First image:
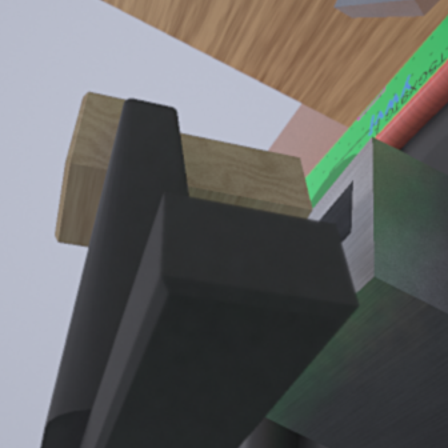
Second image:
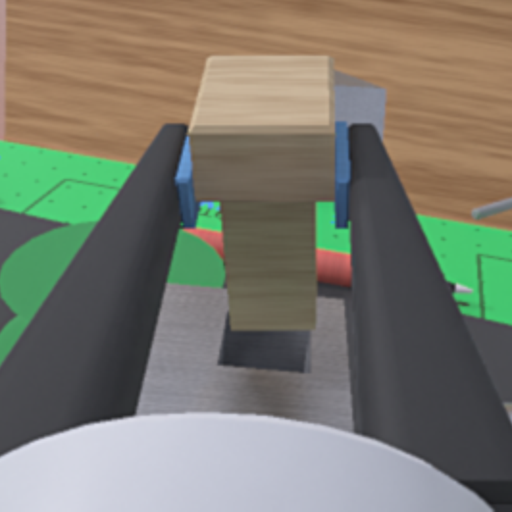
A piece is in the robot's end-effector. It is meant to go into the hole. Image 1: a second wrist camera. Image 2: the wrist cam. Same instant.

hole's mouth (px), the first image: (330, 229)
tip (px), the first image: (291, 207)
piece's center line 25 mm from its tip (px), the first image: (186, 187)
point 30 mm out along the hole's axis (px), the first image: (214, 171)
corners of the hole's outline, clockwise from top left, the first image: (353, 179), (351, 232), (306, 281), (313, 227)
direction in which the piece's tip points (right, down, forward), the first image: [0.96, 0.19, 0.18]
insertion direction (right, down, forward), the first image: [0.89, 0.45, 0.03]
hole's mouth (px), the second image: (266, 340)
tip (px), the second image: (275, 296)
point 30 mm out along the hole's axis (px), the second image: (281, 208)
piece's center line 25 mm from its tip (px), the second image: (271, 203)
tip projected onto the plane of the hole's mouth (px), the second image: (270, 341)
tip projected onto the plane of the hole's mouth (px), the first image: (332, 228)
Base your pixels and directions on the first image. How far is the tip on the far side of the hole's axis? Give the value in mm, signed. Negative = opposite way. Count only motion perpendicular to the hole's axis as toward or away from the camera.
-0.7
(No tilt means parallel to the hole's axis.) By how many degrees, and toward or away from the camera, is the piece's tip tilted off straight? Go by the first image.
9 degrees, away from the camera.
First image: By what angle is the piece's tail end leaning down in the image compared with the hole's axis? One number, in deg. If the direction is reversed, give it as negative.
15
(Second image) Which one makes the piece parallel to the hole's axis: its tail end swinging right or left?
right
